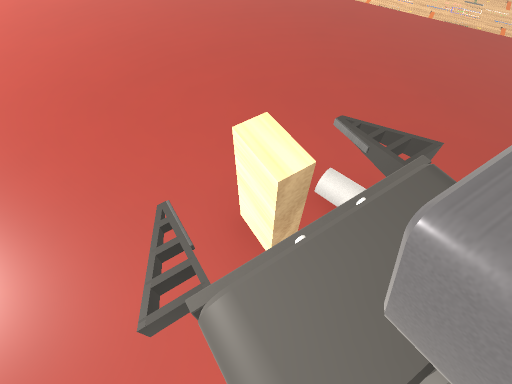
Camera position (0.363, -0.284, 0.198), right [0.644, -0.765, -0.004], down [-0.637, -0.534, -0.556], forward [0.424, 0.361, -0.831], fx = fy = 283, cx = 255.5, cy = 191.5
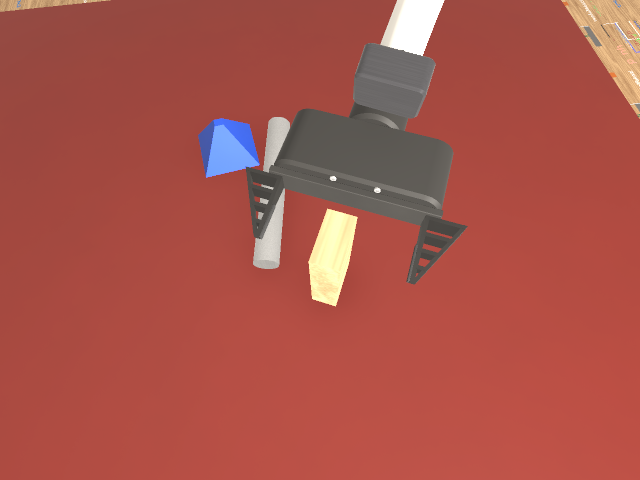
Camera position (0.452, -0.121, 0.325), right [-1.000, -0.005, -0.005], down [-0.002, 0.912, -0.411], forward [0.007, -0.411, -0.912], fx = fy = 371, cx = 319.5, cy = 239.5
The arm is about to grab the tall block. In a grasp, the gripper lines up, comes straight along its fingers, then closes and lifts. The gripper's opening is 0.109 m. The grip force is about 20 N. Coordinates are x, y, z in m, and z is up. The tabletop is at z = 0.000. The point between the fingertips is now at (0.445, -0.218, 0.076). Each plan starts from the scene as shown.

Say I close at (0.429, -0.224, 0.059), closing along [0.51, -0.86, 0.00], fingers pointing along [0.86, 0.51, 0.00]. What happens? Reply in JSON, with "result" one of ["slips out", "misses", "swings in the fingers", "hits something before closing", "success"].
{"result": "slips out"}

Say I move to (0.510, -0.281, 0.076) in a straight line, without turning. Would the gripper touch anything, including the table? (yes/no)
yes

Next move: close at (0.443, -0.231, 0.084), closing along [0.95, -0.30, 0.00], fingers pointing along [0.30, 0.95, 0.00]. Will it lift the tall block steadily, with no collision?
Yes

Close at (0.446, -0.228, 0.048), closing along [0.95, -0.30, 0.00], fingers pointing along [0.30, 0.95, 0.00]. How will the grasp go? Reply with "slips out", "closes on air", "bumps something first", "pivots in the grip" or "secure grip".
secure grip

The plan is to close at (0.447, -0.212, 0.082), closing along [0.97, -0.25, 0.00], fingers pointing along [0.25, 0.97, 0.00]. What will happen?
It's held firmly, and lifts cleanly.
